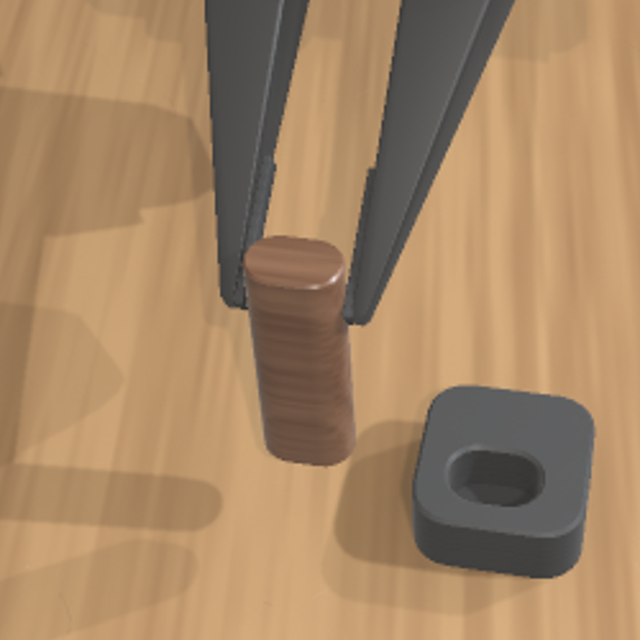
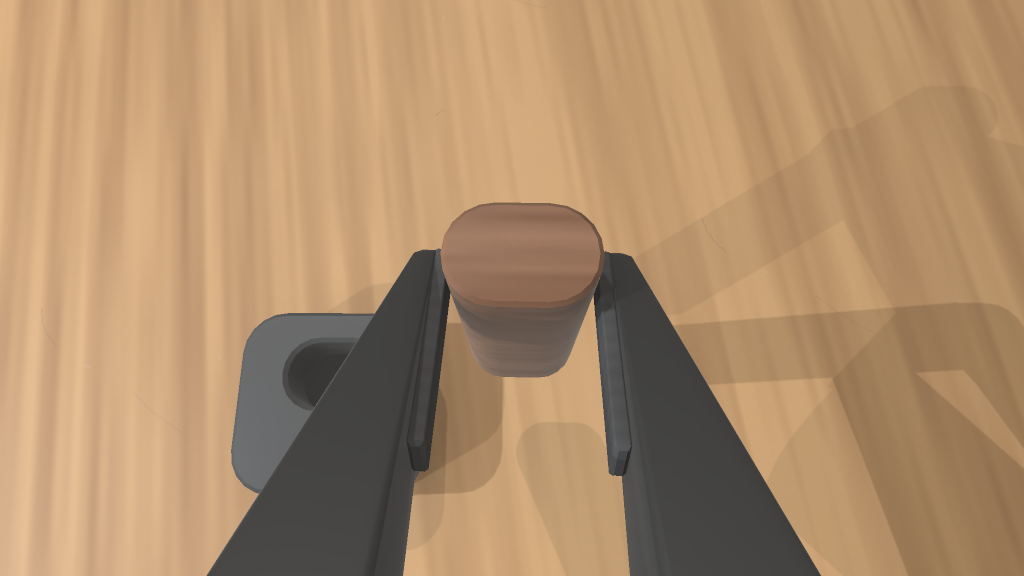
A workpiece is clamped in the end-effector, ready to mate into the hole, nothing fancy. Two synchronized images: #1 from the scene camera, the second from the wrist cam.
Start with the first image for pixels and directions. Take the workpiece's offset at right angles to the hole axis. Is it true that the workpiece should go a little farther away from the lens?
No

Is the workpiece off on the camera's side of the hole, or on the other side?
the other side

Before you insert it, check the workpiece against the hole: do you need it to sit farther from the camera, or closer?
Closer

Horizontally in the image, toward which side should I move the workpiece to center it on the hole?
The right.

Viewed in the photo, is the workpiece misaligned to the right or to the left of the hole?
Left

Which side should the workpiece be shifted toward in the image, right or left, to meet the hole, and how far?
Right, 37.6 mm
